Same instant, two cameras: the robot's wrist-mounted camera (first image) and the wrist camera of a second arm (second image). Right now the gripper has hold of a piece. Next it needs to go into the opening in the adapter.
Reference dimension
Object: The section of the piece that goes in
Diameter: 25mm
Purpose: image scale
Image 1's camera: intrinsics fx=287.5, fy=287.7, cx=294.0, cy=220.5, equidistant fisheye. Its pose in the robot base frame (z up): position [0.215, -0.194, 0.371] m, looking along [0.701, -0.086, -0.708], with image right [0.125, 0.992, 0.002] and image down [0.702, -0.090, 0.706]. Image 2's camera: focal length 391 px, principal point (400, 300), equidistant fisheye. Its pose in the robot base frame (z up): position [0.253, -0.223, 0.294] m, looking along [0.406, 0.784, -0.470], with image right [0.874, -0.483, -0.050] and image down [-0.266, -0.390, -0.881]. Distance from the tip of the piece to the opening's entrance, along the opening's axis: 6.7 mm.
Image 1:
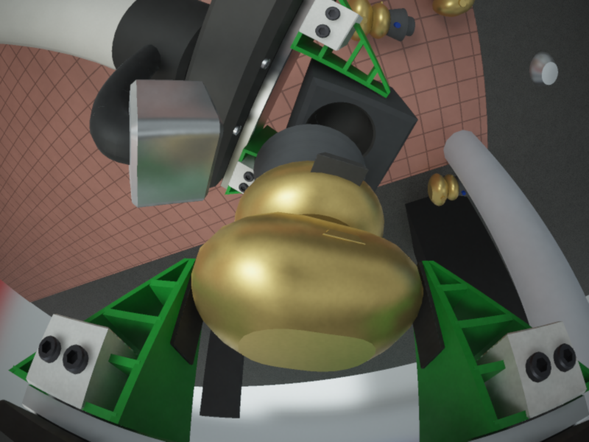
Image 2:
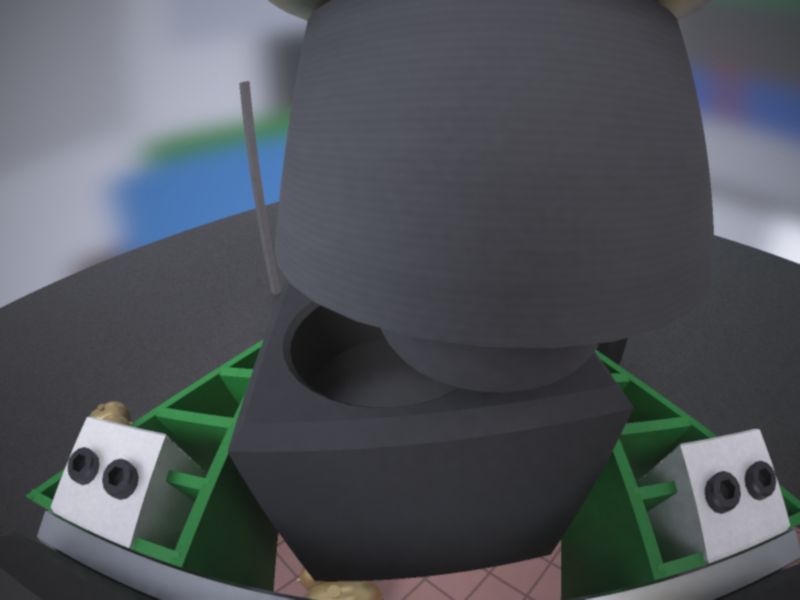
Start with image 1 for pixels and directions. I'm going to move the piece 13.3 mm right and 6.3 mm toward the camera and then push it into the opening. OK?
Yes. It's already straight, so go ahead.
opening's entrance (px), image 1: (339, 136)
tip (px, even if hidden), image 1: (309, 159)
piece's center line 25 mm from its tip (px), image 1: (309, 196)
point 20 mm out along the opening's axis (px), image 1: (344, 161)
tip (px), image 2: (491, 317)
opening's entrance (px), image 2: (390, 327)
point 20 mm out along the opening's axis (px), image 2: (378, 185)
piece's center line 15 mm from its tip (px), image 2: (496, 186)
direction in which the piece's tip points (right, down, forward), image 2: [0.07, 0.85, 0.52]
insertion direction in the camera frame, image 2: [0.06, 0.85, 0.52]
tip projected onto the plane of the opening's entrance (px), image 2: (487, 362)
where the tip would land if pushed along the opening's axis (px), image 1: (309, 151)

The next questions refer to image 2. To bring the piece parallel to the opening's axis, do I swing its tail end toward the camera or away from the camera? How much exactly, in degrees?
0°

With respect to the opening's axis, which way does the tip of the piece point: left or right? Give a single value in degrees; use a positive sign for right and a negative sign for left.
1

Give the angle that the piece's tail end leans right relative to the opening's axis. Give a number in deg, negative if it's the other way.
-1
